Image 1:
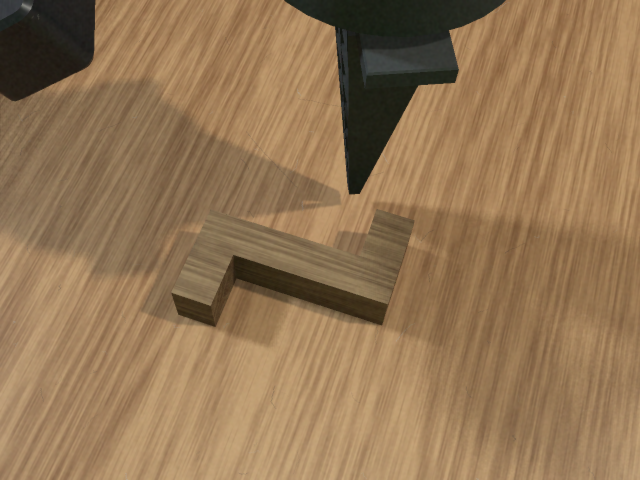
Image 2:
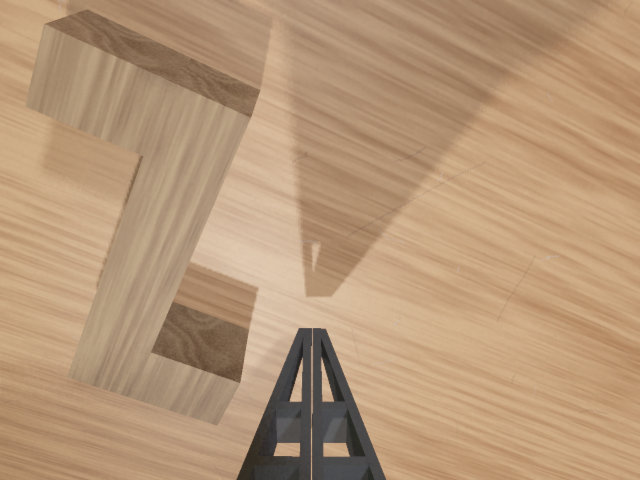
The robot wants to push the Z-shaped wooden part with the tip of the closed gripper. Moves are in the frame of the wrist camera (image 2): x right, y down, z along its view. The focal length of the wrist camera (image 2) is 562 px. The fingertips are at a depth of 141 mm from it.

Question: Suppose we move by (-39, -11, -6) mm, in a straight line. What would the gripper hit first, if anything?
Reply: The Z-shaped wooden part

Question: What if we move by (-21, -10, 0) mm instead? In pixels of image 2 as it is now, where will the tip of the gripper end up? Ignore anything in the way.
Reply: (226, 295)
